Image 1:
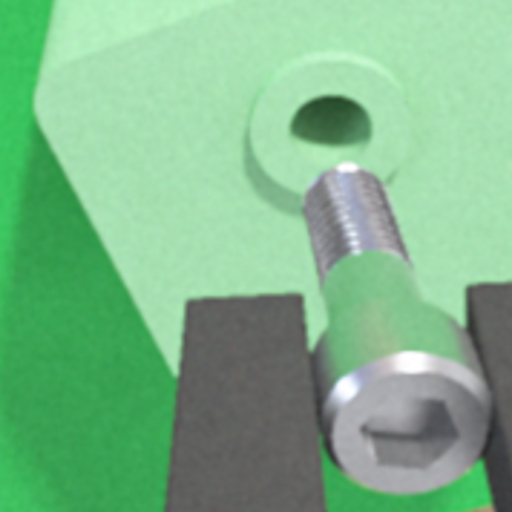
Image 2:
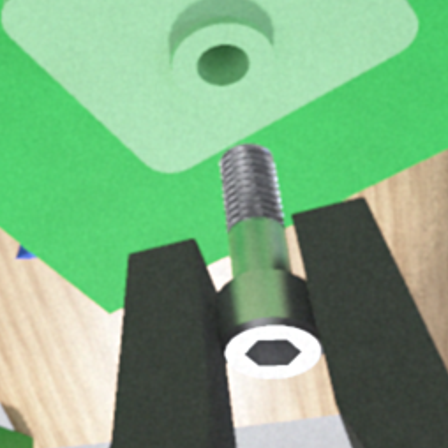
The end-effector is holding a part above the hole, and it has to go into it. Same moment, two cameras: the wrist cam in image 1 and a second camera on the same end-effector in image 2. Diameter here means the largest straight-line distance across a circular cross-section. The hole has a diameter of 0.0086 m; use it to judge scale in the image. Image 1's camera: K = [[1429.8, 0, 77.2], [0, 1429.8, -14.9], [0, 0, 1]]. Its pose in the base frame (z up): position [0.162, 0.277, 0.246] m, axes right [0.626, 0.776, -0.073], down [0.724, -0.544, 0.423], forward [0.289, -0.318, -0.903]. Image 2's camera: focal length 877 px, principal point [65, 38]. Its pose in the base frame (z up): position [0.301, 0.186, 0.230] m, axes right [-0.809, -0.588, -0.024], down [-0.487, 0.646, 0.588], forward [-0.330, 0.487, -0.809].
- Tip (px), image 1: [344, 200]
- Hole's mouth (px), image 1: [330, 130]
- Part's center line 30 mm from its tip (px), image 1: [406, 422]
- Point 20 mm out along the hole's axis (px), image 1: [349, 244]
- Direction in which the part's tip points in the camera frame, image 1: [0.02, -0.39, 0.92]
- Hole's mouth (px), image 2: [223, 65]
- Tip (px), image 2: [246, 160]
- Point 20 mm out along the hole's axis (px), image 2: [240, 151]
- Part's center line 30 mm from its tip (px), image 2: [271, 344]
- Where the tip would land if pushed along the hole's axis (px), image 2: [230, 81]
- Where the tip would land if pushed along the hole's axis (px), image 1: [327, 99]
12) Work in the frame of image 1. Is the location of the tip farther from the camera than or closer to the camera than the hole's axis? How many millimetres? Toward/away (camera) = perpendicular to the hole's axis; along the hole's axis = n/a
Closer, 3.6 mm
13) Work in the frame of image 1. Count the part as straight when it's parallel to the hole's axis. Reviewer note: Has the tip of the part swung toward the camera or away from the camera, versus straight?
The tip has swung 2° away from the camera.
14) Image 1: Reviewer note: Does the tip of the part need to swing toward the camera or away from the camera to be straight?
The tip needs to swing 2° toward the camera.
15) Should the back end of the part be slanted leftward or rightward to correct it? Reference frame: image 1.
It should be slanted leftward.
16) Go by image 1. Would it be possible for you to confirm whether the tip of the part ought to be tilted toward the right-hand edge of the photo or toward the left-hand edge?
It ought to be tilted toward the right-hand edge.
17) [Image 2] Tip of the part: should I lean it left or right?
Left.
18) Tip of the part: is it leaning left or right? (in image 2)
Right.
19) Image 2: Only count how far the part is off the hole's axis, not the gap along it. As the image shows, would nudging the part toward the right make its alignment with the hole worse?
Yes
